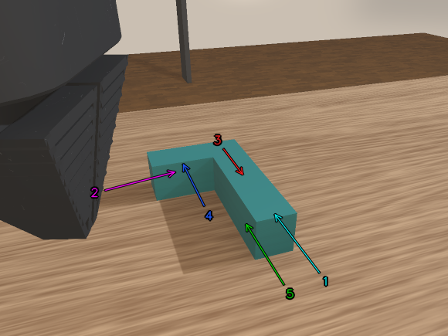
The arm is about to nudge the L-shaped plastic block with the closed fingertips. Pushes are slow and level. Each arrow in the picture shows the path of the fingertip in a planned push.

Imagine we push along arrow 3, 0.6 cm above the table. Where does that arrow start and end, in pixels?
From [223, 149] to [242, 174]

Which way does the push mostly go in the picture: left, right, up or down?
down

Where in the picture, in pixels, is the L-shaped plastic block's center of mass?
[224, 184]

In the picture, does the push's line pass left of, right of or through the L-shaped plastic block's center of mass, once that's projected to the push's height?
Right of it

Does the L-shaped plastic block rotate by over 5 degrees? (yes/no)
yes
